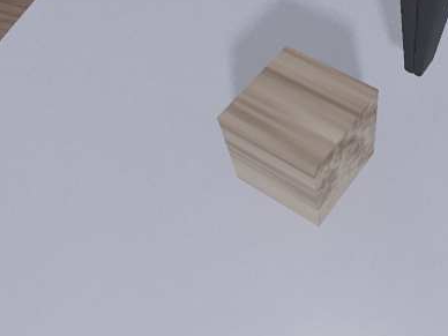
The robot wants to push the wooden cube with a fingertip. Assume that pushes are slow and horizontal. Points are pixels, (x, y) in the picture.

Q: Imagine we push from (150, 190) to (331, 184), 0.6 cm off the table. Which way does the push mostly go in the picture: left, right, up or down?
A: right

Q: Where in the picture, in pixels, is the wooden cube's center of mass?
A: (302, 136)

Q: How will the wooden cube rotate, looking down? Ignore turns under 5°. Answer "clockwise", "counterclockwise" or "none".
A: counterclockwise
